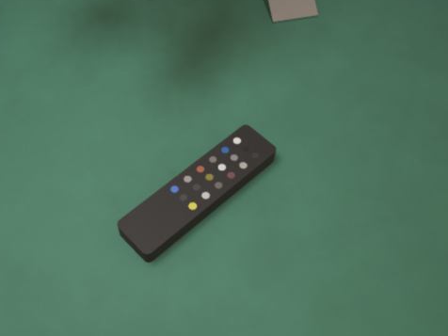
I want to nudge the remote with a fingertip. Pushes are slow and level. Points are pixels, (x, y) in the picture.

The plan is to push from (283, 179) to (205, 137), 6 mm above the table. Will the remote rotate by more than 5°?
Yes.
